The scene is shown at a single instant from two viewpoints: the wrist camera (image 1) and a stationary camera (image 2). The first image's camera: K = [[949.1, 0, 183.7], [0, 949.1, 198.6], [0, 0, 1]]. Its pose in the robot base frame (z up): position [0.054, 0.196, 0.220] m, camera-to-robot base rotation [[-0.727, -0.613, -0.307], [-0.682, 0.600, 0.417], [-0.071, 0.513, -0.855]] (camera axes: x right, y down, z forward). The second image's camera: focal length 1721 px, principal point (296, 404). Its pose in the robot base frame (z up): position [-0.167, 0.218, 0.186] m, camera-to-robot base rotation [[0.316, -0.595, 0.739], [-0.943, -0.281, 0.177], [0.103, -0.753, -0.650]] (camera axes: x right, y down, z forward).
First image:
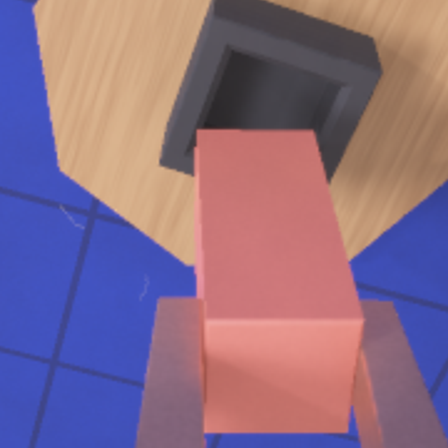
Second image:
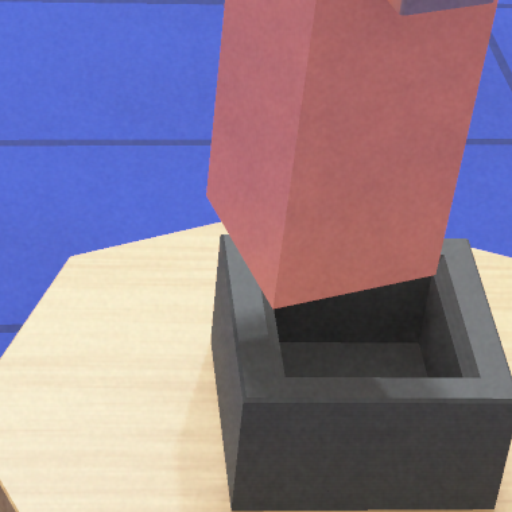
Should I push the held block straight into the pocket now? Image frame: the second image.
Not yet. Swing the held block's back end 5° away from the viewer, pivoting on its tip. Turn it 17° clockwise, as seen from its back end. Shift the held block 6.6 mm to the right and 1.2 mm away from the viewer. Then guide it straight in.
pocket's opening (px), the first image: (266, 121)
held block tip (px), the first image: (251, 179)
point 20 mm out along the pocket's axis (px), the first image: (266, 173)
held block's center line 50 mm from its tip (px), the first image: (278, 369)
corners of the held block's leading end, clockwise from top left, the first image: (196, 128), (313, 129), (303, 226), (194, 225)
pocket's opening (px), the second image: (363, 312)
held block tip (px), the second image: (319, 237)
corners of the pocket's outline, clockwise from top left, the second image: (268, 259), (434, 261), (465, 369), (286, 368)
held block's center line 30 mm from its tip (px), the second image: (353, 19)
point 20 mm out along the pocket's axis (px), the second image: (386, 174)
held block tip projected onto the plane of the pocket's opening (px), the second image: (309, 310)
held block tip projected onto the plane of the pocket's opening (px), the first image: (252, 150)

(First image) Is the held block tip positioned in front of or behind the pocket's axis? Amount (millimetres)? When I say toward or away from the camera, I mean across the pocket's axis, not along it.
behind, 6.2 mm

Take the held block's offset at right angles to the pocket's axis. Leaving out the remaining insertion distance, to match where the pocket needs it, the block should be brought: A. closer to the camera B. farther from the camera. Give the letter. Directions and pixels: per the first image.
A
